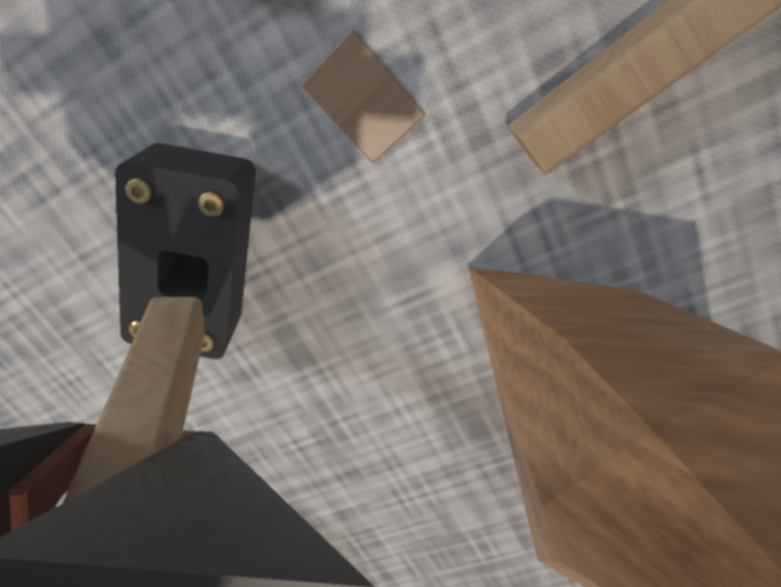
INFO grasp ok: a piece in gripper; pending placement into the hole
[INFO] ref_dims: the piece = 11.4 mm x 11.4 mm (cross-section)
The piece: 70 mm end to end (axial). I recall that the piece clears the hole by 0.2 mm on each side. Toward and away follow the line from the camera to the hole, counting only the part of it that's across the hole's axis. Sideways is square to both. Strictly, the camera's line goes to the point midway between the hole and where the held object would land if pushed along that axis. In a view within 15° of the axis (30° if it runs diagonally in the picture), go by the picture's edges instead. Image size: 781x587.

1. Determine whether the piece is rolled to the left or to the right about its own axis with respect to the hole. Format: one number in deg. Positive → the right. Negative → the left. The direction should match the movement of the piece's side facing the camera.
-7
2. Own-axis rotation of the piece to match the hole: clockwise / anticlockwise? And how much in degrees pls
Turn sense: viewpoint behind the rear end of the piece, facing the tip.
Clockwise, 7°
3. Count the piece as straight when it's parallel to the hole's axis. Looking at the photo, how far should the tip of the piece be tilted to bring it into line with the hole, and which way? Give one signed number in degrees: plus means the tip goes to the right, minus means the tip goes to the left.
8°
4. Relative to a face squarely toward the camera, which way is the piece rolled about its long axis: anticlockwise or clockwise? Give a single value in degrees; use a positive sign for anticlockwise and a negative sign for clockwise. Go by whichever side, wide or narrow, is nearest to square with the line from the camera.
20
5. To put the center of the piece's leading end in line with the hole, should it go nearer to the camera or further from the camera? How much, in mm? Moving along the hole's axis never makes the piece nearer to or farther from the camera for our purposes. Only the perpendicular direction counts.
Nearer, 5.1 mm
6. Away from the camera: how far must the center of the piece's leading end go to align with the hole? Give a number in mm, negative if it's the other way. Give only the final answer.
-5.1
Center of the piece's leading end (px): x=177, y=319
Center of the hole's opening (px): x=182, y=276
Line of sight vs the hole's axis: 34°
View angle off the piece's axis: 34°
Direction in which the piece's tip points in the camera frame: [-0.08, -0.48, 0.88]
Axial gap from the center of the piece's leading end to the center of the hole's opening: 7.8 mm
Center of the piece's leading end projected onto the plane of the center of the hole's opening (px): x=188, y=302
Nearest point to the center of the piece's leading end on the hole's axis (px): x=171, y=292
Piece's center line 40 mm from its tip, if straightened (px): x=91, y=454
